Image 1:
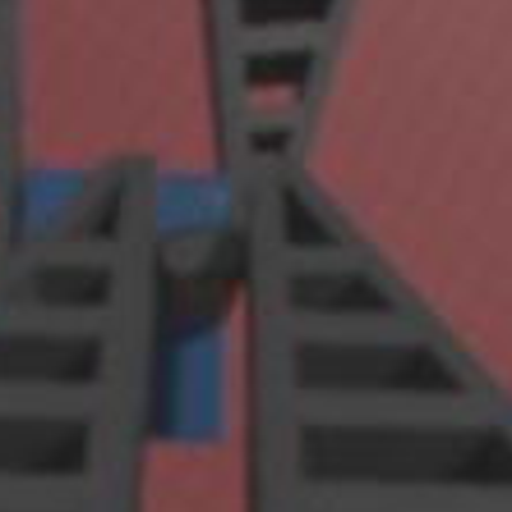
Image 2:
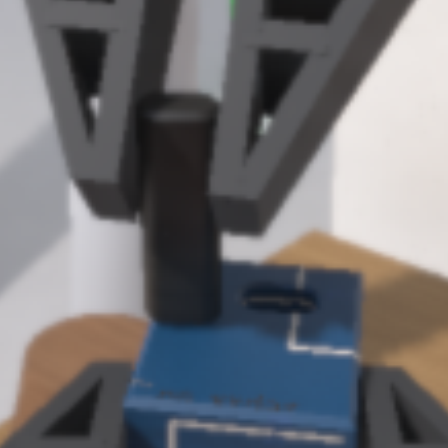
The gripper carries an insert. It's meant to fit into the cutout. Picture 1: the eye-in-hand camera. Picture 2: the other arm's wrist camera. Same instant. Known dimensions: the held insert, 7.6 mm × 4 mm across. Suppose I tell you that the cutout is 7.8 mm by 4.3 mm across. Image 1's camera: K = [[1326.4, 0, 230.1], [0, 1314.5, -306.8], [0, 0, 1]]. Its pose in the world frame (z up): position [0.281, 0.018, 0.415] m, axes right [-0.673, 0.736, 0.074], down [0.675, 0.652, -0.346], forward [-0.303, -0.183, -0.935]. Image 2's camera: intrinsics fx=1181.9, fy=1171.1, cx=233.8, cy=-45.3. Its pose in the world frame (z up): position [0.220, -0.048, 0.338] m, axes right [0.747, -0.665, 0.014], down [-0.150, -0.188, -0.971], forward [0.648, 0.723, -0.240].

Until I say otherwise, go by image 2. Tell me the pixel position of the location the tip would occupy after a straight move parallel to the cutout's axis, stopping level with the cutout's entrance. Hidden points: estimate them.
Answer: (183, 318)

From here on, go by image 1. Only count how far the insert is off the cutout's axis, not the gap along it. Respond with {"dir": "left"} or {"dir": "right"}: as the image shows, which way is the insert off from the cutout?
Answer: {"dir": "right"}

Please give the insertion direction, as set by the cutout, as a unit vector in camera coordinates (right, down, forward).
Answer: [-0.07, 0.42, 0.90]

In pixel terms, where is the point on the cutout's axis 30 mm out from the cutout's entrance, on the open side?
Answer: (85, 376)

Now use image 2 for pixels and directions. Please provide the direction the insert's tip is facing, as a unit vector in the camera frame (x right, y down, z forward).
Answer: [0.00, 0.88, 0.47]

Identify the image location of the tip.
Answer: (183, 312)

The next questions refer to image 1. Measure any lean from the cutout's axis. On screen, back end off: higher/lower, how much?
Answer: Higher, 9°

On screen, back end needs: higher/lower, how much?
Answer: Lower, 9°

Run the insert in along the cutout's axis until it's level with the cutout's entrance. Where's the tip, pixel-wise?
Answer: (192, 309)

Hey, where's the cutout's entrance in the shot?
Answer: (95, 362)

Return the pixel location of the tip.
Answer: (192, 308)

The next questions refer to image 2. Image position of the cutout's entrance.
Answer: (279, 297)

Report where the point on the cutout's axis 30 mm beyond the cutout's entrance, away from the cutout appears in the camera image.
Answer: (286, 21)

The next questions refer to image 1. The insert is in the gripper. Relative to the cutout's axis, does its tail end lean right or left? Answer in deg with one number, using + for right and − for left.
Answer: 0

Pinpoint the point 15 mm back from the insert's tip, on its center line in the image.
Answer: (198, 277)

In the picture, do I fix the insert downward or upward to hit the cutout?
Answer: Fix it downward in the picture.

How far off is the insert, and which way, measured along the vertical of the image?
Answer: 4.6 mm toward the top

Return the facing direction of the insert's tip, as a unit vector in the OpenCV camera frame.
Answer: [-0.06, 0.57, 0.82]

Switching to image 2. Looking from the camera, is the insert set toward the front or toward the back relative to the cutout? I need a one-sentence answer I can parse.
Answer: It is set toward the front.

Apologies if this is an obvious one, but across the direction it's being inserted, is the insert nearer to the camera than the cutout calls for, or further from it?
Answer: nearer
